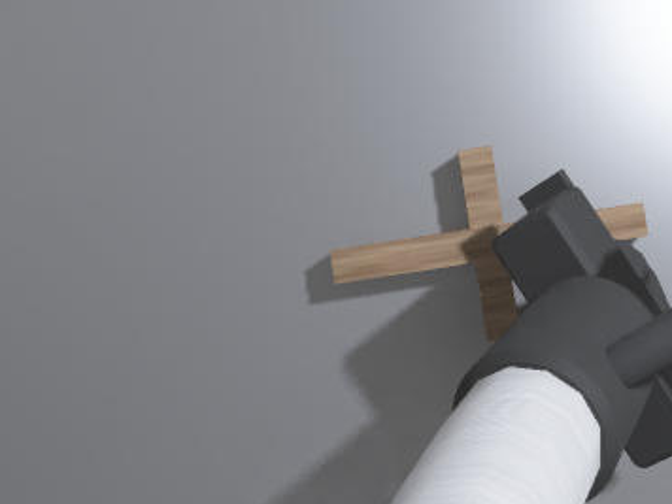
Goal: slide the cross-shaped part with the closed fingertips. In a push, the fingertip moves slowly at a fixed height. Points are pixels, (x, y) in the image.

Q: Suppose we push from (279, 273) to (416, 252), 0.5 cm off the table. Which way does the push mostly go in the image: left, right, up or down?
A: right

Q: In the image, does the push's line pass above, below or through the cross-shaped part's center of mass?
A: Through it

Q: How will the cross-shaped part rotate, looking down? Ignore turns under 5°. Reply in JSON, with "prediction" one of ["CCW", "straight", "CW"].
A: {"prediction": "straight"}
